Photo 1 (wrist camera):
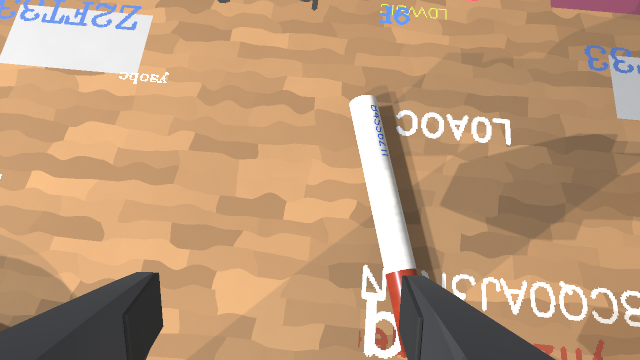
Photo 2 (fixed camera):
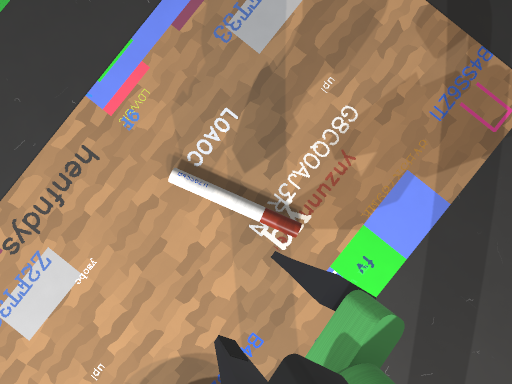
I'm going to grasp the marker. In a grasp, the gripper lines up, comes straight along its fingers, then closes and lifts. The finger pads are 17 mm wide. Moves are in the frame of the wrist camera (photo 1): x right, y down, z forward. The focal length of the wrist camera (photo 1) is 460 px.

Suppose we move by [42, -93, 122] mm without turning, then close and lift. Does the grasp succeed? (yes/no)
no

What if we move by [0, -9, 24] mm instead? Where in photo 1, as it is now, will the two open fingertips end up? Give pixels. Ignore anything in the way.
[185, 254] and [388, 257]

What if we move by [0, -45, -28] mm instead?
[119, 135] and [421, 140]

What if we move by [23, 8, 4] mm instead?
[242, 321] and [473, 324]

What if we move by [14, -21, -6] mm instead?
[205, 228] and [456, 231]

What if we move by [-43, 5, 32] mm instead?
[71, 291] and [264, 294]

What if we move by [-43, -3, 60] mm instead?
[107, 255] and [272, 257]

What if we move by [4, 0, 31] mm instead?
[203, 277] and [397, 279]

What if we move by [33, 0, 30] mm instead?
[285, 278] and [479, 280]
